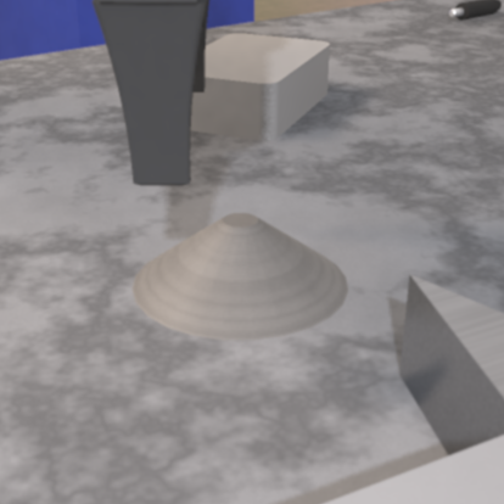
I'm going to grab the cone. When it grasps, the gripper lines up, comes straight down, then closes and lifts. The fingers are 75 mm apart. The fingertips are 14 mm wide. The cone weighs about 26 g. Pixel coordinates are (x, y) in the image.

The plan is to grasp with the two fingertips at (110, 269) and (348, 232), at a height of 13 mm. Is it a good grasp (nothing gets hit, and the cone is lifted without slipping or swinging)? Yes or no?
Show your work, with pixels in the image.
Way in: clear.
The fingers overlap it by 9 mm from their tips.
They meet a corner or a slope.
That's too steep for friction to hold.
Answer: No
